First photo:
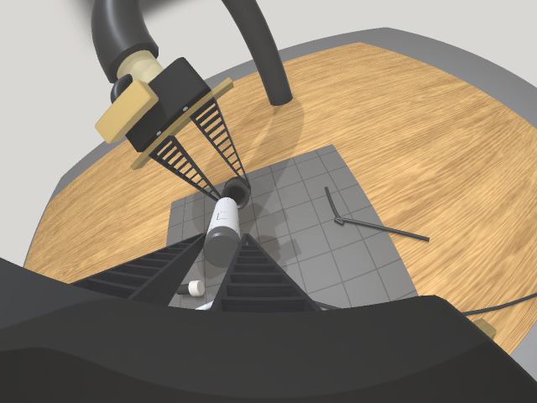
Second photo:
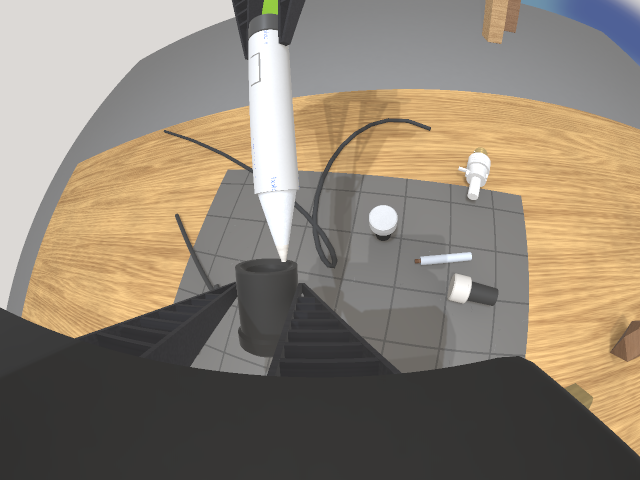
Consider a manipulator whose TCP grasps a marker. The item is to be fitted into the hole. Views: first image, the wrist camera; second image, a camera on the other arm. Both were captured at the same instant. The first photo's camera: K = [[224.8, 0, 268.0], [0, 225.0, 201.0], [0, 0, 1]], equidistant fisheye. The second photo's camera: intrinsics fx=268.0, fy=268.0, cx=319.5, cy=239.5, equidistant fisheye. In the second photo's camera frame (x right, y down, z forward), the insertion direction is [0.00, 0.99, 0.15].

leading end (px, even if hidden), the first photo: (227, 201)
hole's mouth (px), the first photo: (235, 197)
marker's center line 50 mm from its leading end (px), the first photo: (225, 215)
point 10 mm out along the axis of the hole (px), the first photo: (234, 199)
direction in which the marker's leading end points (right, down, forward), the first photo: [-0.15, -0.21, 0.97]
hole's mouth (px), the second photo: (266, 265)
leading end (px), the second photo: (283, 261)
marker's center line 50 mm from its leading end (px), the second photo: (273, 143)
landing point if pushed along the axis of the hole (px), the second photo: (284, 266)
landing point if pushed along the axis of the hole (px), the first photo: (227, 200)
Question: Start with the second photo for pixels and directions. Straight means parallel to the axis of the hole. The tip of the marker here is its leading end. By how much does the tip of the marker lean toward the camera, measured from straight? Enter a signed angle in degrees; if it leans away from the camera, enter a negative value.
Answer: 3°
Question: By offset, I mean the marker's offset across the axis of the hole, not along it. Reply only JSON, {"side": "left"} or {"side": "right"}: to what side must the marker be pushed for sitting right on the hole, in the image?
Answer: {"side": "left"}
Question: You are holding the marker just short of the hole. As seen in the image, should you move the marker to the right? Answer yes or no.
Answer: No
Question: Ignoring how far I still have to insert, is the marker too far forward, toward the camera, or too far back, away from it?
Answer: It's too far forward.
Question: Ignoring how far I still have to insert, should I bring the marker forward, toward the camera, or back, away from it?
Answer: I should bring it back.
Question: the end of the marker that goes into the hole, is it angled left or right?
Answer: right
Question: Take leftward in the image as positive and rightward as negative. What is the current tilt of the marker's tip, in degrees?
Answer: -5°
